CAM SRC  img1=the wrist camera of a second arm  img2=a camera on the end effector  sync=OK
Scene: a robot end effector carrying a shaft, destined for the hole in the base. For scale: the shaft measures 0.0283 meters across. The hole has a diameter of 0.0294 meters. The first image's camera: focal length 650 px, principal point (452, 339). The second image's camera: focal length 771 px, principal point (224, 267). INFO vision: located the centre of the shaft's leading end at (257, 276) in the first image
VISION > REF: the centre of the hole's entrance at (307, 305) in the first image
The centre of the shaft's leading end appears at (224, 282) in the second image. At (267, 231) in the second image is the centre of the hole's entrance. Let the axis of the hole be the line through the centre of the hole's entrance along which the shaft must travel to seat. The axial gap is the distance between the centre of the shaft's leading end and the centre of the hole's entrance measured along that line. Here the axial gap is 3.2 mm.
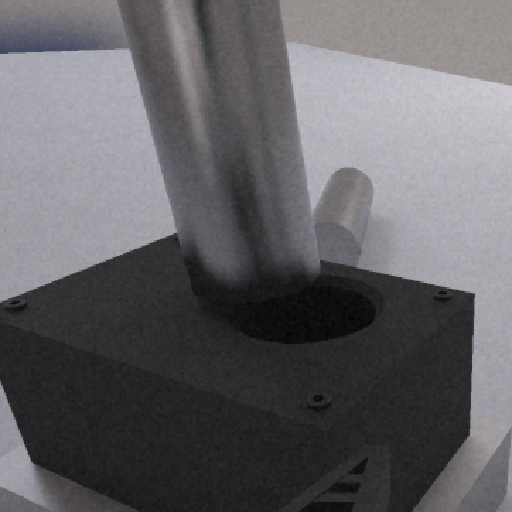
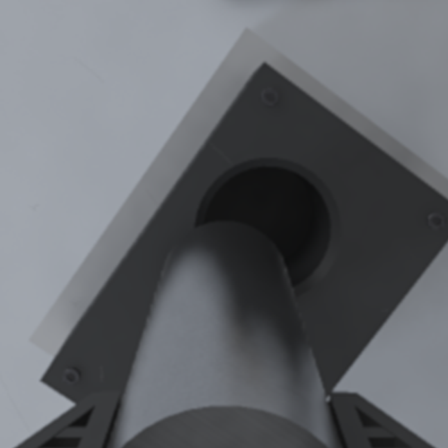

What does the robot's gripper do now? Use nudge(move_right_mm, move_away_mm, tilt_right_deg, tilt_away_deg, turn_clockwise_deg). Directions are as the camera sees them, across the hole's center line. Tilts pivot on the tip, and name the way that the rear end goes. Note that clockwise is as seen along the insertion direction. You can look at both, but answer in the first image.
nudge(10.0, -10.9, 3, -2, 0)
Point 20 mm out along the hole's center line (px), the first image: (299, 217)
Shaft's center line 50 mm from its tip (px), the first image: (207, 32)
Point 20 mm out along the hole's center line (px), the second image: (275, 246)
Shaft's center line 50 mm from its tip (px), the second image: (224, 365)
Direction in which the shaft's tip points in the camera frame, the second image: [0.00, -0.25, 0.97]
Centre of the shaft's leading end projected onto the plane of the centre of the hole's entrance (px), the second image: (224, 279)
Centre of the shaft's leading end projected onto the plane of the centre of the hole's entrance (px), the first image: (259, 289)
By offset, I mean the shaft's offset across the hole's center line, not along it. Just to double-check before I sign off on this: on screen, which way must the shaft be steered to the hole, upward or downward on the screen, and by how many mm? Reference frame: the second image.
Upward, 11.0 mm
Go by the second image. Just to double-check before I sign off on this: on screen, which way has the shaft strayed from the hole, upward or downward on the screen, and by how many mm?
Downward, 11.0 mm
